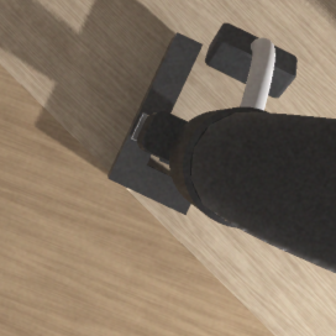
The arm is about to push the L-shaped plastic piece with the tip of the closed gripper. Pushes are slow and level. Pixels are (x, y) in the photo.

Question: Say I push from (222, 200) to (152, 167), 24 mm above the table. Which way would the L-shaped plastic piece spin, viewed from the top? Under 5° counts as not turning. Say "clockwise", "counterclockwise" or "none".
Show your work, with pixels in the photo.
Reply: In the photo, it goes mostly left.
The center of mass is at (156, 131).
The push's line passes below the center of mass.
Pushing left, below the center of mass, turns it clockwise.
Answer: clockwise
